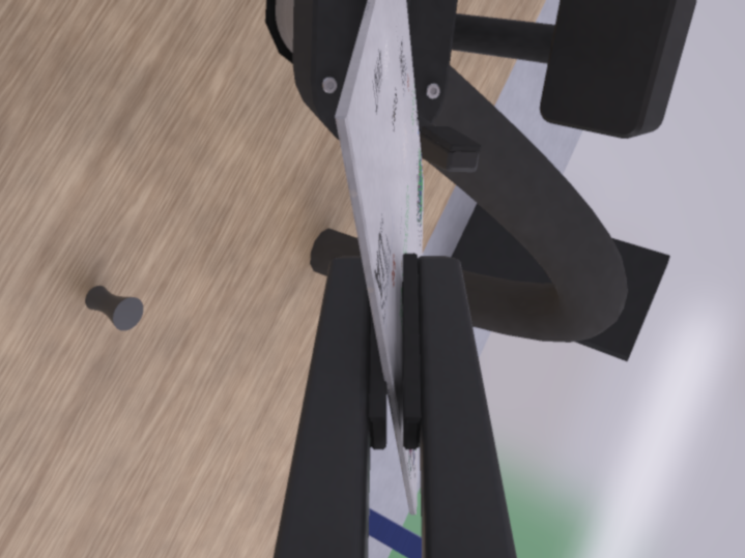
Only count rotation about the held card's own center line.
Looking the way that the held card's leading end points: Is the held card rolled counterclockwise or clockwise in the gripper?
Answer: counterclockwise
